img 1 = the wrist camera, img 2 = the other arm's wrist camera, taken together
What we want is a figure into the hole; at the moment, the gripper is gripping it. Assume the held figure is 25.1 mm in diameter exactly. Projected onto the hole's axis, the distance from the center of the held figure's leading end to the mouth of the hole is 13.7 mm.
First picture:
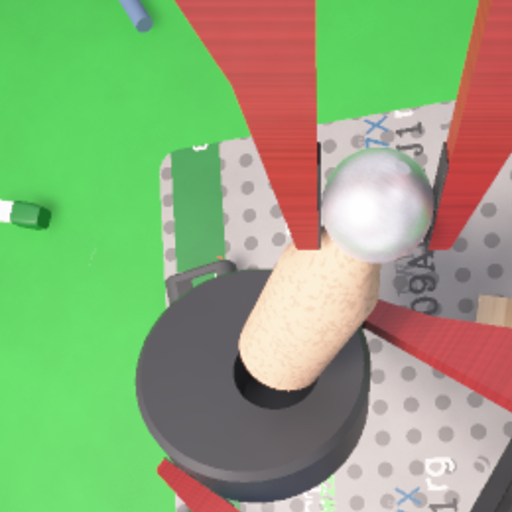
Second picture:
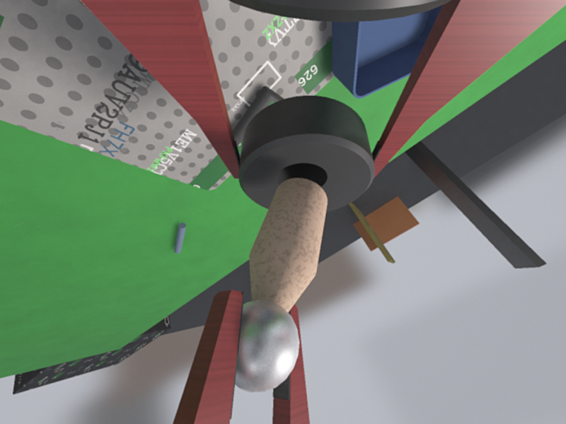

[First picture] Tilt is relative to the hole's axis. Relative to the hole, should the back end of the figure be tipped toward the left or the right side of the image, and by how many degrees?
Toward the left side, 22 degrees
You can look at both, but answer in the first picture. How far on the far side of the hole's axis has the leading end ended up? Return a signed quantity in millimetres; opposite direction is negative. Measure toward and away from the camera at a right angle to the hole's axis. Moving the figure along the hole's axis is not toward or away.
-1.5
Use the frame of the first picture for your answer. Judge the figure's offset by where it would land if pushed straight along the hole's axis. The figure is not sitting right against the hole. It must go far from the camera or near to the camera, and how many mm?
Far from the camera, by 1.5 mm.
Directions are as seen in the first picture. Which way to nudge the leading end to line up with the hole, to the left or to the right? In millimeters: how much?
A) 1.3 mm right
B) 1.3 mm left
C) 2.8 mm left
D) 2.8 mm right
C
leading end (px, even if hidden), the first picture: (282, 350)
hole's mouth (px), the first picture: (276, 369)
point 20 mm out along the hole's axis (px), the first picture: (268, 337)
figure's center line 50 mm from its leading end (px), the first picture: (350, 246)
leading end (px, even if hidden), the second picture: (301, 199)
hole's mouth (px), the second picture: (301, 179)
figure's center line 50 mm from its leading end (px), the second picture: (272, 296)
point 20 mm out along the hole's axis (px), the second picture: (303, 213)
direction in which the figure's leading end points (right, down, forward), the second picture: [0.23, -0.68, 0.70]
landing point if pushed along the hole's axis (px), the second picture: (300, 175)
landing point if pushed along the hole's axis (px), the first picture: (286, 371)
